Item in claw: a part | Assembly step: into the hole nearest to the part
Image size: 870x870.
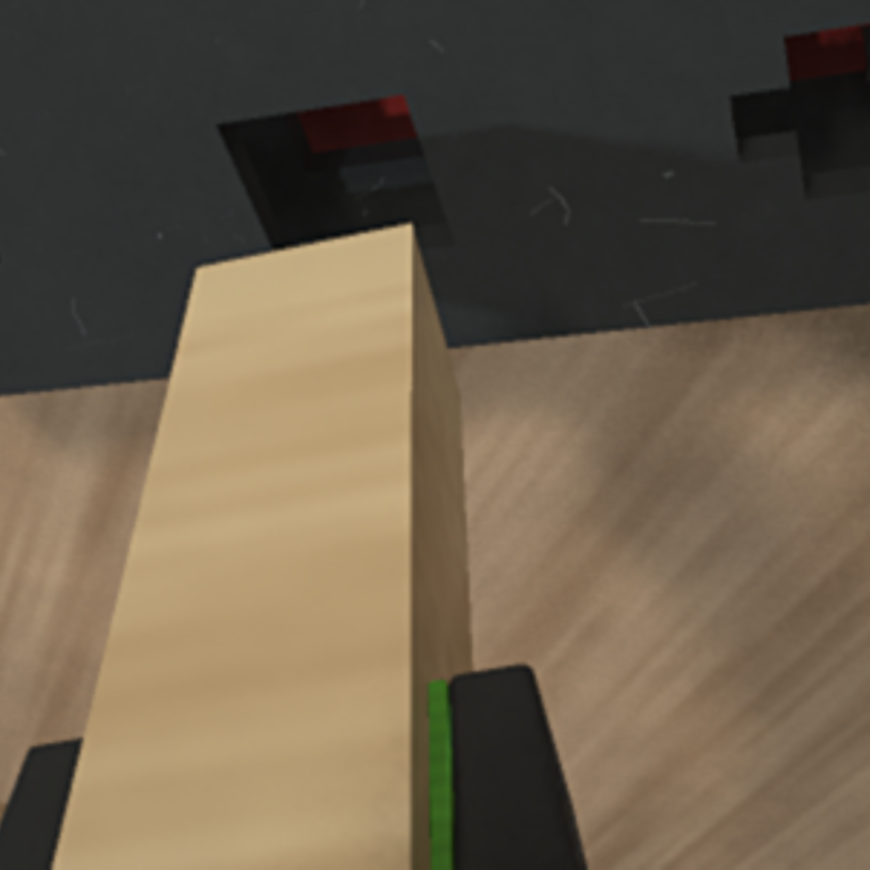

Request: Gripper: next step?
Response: Swing the part's back end 5° left and 11° away from the camera, pivoting on its leading end. Shift the part 2.7 mm left and 3.1 mm away from the camera. Then slide it straight in.
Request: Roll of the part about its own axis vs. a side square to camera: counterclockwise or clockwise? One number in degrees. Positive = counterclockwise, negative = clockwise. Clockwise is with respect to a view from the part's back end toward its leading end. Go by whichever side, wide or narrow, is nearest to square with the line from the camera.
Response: 19
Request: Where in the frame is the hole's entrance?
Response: (338, 186)
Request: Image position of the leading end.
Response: (332, 333)
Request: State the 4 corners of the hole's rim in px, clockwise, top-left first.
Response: (215, 124), (403, 94), (455, 245), (280, 267)
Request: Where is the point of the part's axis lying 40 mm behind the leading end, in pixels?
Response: (297, 751)
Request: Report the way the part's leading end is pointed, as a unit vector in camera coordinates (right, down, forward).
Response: [-0.01, -0.50, 0.86]
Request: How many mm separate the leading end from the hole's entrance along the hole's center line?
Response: 21.7 mm
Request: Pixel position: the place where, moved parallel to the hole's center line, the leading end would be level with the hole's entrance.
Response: (371, 168)
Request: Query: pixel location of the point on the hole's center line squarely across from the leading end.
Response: (295, 351)
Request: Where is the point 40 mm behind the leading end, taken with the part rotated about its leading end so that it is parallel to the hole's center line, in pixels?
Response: (220, 810)
